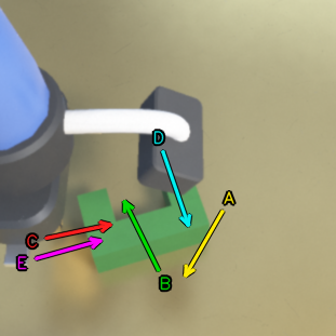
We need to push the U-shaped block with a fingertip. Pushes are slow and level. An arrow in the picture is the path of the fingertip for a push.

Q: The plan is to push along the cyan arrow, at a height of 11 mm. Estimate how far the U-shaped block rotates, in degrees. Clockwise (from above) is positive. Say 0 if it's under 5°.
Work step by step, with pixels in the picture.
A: The push goes from (162, 151) to (188, 224).
In the picture, it goes mostly down.
The center of mass is at (145, 223).
The push's line passes right of the center of mass.
Pushing down, right of the center of mass, turns it clockwise.
Answer: 44
